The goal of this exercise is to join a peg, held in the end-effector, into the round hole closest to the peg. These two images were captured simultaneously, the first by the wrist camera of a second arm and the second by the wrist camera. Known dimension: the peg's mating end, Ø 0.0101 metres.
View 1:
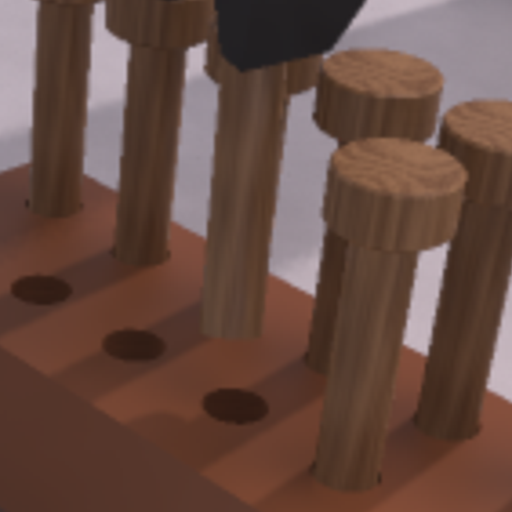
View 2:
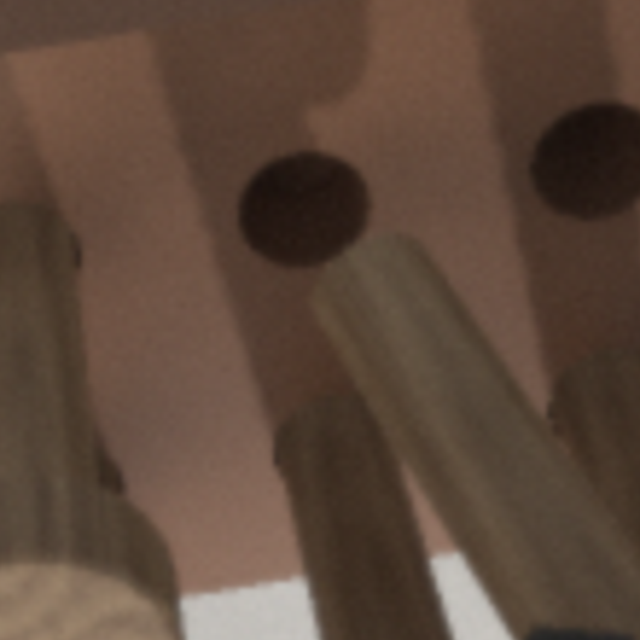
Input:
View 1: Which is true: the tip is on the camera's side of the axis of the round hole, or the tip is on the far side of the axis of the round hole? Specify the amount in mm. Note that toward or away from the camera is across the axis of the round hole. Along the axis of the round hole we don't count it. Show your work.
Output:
View 1: tip at [230, 333], round hole at [235, 405]
View 2: tip at [372, 284], round hole at [304, 210]
Let g be the gap along the axis, d the offset away from view 1's camera, and s the offset to the right in view 1
s ≈ -2.2 mm
In view 1 it looks 11.4 mm out along the axis: 0.86 g + 0.52 d = 11.4
In view 2 it looks 3.4 mm across the axis (right is positive): 0.56 d - 0.83 s = 3.4
Solving: g = 11.6 mm, d = 2.8 mm
Answer: Far side, 2.8 mm
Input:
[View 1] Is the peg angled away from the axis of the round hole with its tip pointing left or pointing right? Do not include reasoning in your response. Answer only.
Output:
Right
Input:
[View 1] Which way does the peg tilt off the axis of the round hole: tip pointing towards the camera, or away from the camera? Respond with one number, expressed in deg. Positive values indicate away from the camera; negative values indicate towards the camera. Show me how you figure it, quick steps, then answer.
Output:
If it were straight, the peg would be seen about 61° from end-on
It's seen about 80° from end-on
Its rear end leans 80 - 61 = 19° away from the camera, so its tip points towards the camera
Answer: -19
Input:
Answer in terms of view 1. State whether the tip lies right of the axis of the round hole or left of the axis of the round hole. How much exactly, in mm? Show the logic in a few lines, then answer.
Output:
Tip at [230, 333], round hole at [235, 405]
Gap along the axis ≈ 11.5 mm
Pushed straight in, it lands at [222, 395]
Its miss has a component of 13.3 px left
Scale that way ≈ 6.16 px/mm
Offset = 13.3 / 6.16 = 2.2 mm
Answer: Left, 2.2 mm
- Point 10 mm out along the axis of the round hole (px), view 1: [241, 352]
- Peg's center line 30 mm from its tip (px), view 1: [247, 141]
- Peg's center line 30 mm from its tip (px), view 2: [554, 566]
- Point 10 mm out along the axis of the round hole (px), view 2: [322, 273]
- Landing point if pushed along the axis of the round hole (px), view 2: [348, 211]
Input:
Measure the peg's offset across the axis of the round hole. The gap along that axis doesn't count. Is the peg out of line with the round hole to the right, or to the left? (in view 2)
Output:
right
